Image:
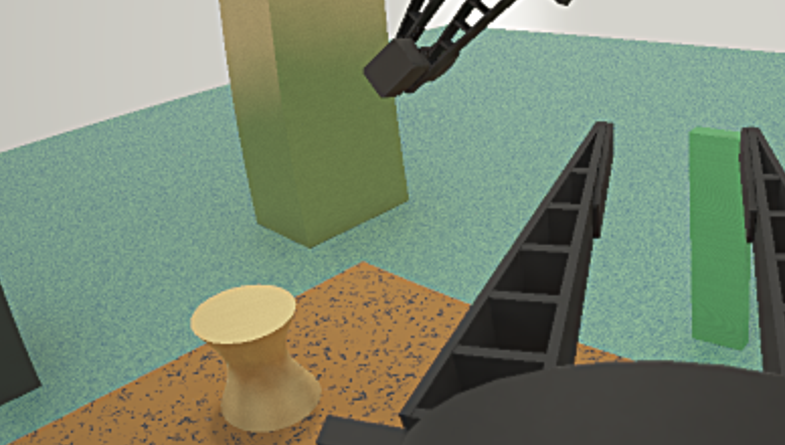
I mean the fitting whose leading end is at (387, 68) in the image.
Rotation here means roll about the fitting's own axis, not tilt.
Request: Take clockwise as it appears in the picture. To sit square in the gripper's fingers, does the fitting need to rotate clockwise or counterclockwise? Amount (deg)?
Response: counterclockwise, 10.6 degrees
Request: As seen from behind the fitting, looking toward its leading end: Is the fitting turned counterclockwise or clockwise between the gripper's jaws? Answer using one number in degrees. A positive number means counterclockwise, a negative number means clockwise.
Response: 10.6
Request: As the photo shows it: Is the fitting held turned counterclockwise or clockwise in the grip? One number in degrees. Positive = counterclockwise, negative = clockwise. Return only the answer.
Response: -10.6
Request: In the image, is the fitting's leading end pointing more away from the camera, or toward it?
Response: toward
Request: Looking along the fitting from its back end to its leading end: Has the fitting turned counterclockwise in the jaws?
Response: yes
